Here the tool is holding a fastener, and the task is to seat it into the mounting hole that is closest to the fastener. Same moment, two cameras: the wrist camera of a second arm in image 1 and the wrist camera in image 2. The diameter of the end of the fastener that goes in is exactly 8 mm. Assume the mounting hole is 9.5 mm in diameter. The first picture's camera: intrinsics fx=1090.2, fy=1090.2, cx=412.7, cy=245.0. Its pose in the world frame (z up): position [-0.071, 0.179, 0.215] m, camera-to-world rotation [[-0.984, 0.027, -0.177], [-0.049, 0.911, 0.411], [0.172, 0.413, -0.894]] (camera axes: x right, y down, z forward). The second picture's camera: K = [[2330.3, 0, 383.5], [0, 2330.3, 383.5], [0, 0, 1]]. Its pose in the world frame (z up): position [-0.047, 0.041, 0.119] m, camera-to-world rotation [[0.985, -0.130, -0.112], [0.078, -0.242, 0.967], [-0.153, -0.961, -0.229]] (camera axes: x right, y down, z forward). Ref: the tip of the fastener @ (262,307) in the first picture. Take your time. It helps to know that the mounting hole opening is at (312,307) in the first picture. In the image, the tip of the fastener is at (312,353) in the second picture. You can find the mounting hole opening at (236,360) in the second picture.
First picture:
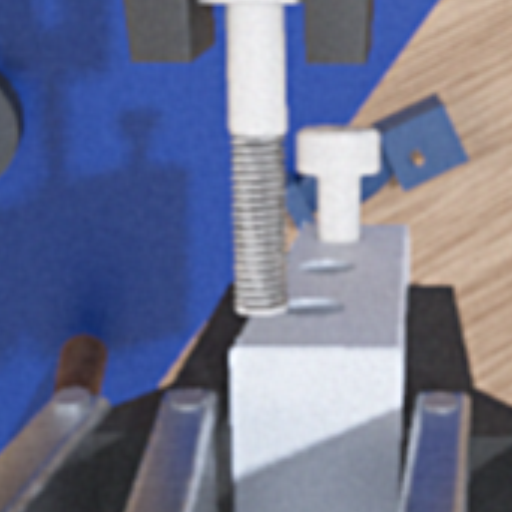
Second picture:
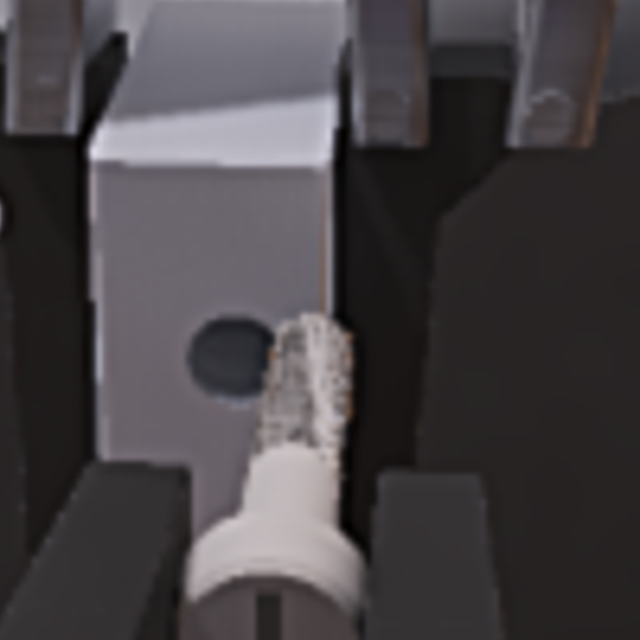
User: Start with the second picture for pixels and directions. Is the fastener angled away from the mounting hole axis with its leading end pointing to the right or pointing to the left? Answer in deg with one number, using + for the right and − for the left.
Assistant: 0
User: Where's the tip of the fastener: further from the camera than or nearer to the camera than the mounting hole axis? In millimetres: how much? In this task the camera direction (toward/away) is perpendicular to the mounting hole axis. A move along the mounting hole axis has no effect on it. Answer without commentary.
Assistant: 2 mm nearer
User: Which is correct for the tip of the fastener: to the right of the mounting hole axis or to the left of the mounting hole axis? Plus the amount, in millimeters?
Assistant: 7 mm right
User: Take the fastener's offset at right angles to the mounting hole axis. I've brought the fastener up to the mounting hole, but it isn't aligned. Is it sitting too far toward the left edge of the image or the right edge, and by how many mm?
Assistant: The right edge, 7 mm
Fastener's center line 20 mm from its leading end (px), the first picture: (258,171)
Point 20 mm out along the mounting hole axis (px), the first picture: (311,171)
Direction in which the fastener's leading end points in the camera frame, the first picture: [0.00, 0.98, 0.21]
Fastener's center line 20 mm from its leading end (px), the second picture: (297,453)
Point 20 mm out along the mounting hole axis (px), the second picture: (213,461)
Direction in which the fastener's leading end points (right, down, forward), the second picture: [0.04, -0.45, 0.89]
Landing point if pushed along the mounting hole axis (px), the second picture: (312,352)
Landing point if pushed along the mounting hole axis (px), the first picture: (262,309)
